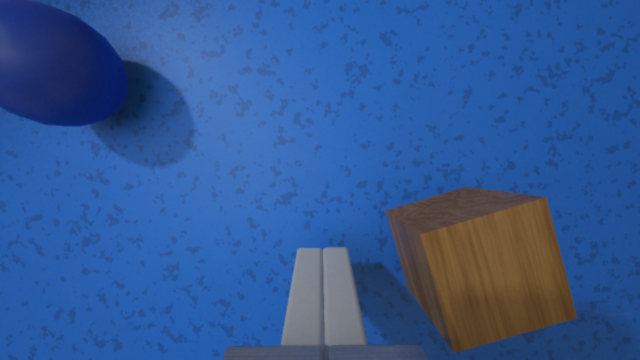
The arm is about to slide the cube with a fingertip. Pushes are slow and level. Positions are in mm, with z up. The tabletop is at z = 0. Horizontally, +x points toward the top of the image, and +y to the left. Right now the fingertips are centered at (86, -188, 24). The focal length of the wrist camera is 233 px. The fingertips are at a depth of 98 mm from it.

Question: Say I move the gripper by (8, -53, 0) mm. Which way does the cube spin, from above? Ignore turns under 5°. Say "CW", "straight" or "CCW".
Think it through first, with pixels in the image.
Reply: The push goes from (322, 262) to (450, 243).
In the image, it goes mostly right.
The center of mass is at (461, 253).
The push's line passes above the center of mass.
Pushing right, above the center of mass, turns it clockwise.
Answer: CW

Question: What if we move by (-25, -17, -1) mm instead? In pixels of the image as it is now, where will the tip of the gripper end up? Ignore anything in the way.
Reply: (363, 319)
